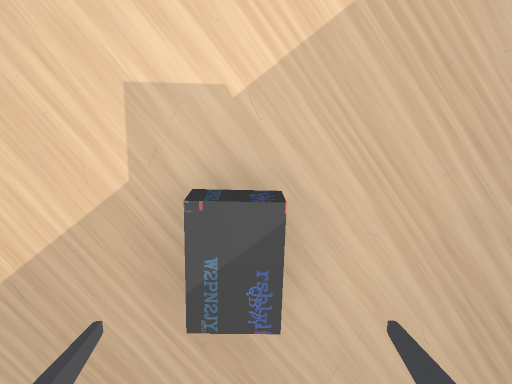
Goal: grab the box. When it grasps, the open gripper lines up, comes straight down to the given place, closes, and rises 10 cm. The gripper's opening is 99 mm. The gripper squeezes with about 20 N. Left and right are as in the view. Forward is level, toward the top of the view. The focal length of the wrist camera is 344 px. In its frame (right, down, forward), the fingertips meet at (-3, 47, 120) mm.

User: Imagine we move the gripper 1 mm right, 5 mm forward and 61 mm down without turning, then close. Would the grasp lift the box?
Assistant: Yes

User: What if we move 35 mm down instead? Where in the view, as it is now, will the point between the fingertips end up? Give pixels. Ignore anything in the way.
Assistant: (247, 278)

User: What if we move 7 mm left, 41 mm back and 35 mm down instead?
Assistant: (232, 358)

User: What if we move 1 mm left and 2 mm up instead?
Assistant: (242, 330)

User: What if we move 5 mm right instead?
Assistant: (261, 325)

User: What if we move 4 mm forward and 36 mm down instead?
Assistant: (246, 269)

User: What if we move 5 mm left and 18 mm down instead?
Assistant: (235, 299)

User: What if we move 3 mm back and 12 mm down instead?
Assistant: (246, 313)

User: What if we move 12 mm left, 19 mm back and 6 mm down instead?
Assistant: (215, 362)
